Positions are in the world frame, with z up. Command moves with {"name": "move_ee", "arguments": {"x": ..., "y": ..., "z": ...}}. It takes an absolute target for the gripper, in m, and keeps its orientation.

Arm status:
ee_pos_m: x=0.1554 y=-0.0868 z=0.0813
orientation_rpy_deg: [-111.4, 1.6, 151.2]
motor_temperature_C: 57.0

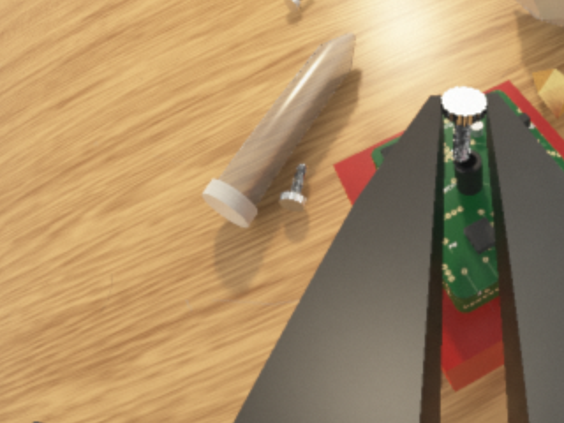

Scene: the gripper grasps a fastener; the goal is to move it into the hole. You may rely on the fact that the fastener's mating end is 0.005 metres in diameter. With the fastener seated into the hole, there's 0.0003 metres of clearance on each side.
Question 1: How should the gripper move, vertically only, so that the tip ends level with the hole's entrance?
{"name": "move_ee", "arguments": {"x": 0.1554, "y": -0.0868, "z": 0.0807}}
